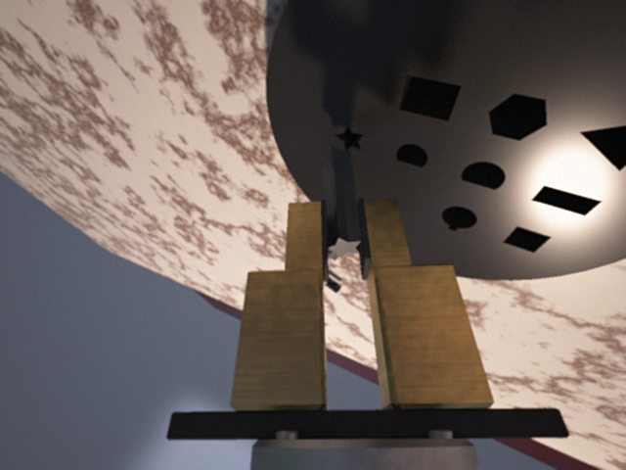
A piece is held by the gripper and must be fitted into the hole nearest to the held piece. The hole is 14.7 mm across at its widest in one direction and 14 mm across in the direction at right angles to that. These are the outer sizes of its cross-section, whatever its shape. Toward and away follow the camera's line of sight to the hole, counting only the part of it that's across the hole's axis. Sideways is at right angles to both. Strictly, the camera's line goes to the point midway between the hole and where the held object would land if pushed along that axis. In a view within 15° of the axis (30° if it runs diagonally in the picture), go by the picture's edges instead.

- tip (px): (337, 157)
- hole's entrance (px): (349, 139)
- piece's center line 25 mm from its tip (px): (340, 196)
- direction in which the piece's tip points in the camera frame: [0.00, -0.83, 0.56]
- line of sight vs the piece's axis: 41.2°
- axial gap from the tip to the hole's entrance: 14.1 mm
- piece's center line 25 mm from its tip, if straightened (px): (313, 192)
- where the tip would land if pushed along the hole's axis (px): (349, 139)
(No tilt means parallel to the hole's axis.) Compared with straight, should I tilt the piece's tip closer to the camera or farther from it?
Closer to the camera.
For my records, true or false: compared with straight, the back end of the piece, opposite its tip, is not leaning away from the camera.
True
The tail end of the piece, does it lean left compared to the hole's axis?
no
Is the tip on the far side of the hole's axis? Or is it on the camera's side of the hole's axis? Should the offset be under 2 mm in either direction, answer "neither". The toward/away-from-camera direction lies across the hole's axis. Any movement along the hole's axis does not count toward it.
neither
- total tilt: 27.9°
